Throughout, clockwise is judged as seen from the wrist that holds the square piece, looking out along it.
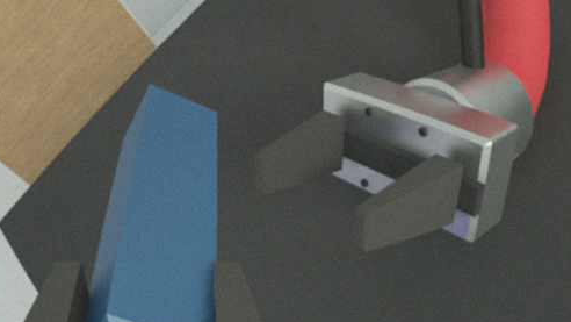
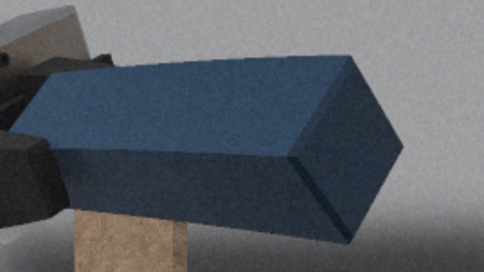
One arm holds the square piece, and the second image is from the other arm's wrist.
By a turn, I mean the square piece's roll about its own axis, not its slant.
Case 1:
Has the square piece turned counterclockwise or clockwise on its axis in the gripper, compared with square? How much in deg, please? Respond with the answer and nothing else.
Clockwise, 25°
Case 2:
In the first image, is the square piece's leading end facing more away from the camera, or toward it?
Away
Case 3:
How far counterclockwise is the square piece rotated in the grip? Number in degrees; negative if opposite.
-25
